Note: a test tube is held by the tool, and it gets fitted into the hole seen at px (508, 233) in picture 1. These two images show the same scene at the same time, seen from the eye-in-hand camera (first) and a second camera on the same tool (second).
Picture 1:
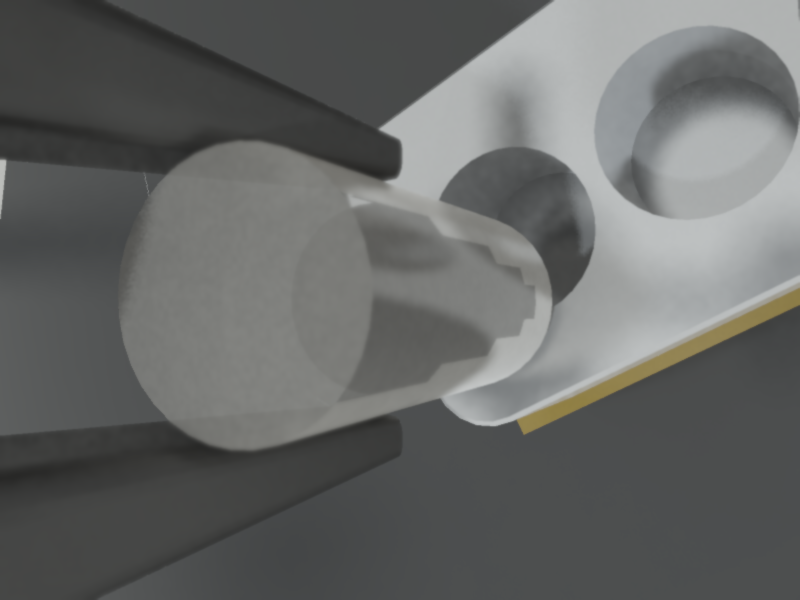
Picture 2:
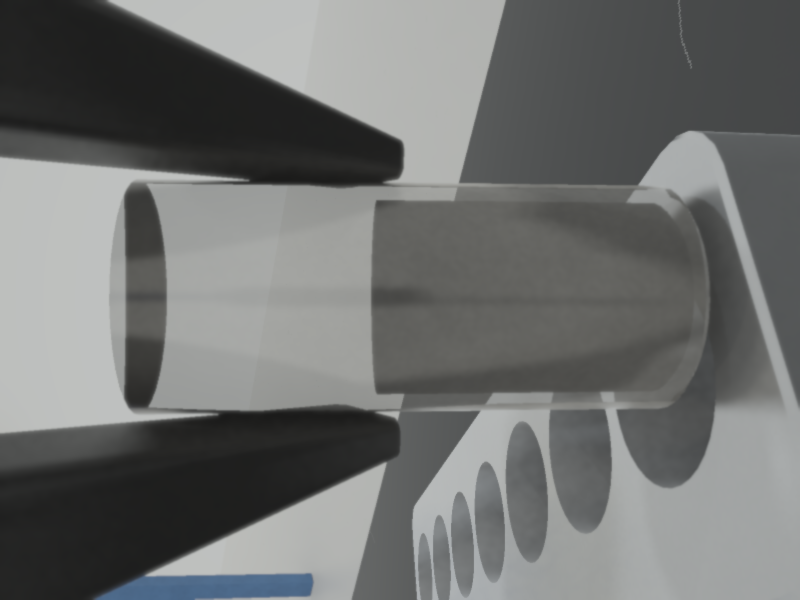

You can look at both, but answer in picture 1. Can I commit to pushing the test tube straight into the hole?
Not yet. Tilt the test tube's back end 3° away from the camera, pivoting on its leading end. Move the test tube 10.7 mm up in the image and 4.0 mm toward the camera. Then slide it straight in.
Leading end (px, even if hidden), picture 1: (470, 300)
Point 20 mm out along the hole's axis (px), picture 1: (454, 221)
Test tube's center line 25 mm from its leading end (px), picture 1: (401, 299)
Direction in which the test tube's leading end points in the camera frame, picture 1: [0.42, 0.01, 0.91]
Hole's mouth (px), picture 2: (657, 379)
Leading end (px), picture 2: (661, 297)
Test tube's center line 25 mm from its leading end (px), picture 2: (444, 297)
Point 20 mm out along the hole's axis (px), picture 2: (497, 380)
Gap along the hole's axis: 2.3 mm
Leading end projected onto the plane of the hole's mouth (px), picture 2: (680, 297)
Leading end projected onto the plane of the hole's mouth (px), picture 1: (476, 300)
